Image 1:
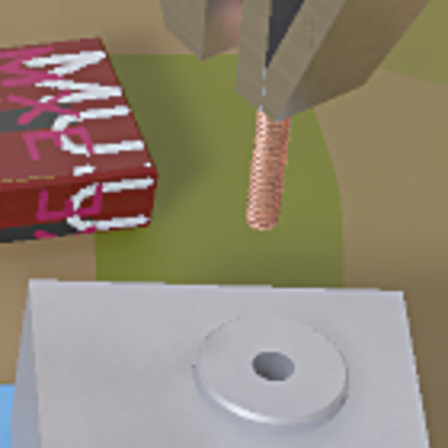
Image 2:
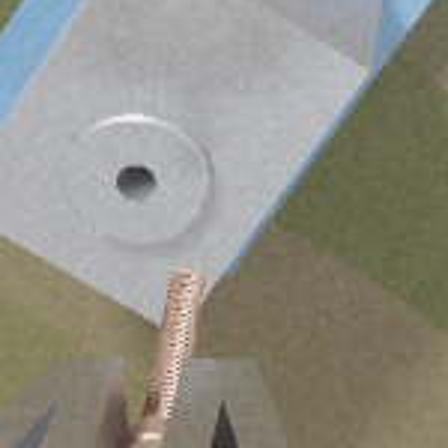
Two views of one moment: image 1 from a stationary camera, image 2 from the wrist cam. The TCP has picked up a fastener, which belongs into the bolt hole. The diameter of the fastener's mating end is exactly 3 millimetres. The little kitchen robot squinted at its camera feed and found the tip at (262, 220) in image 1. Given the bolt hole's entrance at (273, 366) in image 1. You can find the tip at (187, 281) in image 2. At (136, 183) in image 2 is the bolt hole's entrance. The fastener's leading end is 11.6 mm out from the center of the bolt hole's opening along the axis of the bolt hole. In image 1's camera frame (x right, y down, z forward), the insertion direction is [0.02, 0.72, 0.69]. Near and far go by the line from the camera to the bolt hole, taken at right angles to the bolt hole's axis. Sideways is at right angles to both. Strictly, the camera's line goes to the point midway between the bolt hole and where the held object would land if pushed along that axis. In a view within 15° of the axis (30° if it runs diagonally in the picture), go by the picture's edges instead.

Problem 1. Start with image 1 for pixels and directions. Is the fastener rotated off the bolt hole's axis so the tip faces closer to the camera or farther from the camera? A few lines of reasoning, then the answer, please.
If it were straight, the fastener would be seen about 47° from end-on
It's seen about 51° from end-on
Its rear end leans 51 - 47 = 4° farther from the camera, so its tip points closer to the camera
Answer: Closer

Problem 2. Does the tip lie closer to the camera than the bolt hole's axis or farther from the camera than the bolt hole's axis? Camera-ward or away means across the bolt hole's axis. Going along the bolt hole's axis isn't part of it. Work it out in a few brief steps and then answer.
Image 1: tip at (262, 220), bolt hole at (273, 366)
Image 2: tip at (187, 281), bolt hole at (136, 183)
Let g be the gap along the axis, d the offset away from image 1's camera, and s the offset to the right in image 1
s ≈ -3.4 mm
In image 1 it looks 12.7 mm out along the axis: 0.71 g + 0.7 d = 12.7
In image 2 it looks 7.2 mm across the axis (right is positive): 0.91 d - 0.41 s = 7.2
Solving: g = 11.6 mm, d = 6.4 mm
Answer: Farther

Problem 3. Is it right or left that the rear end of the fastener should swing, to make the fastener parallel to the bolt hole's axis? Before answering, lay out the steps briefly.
Tip at (262, 220)
10 mm back along its center line: (272, 133)
If it were straight, that would be at (277, 137)
The difference has a component of 5.8 px left
At about 11.63 px/mm, that's 5.8 / 11.63 = 0.5 mm
Its rear end leans asin(0.5 / 10) = 3° that way, so its tip points right
Answer: Right
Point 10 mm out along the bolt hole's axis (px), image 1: (288, 287)
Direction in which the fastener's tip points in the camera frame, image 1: [0.06, 0.76, 0.65]
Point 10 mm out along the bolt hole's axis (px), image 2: (111, 245)
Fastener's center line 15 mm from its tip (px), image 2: (165, 398)
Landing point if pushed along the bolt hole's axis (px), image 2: (211, 206)
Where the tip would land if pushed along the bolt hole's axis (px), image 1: (245, 311)

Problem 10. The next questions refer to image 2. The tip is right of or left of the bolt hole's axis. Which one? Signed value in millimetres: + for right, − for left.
7.2

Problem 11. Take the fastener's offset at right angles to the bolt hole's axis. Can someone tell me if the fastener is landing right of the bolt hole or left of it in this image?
It's landing right of it.

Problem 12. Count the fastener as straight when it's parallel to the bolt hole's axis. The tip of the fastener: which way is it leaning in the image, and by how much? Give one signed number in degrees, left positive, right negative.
4°

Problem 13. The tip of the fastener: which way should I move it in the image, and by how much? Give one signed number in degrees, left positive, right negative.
-4°
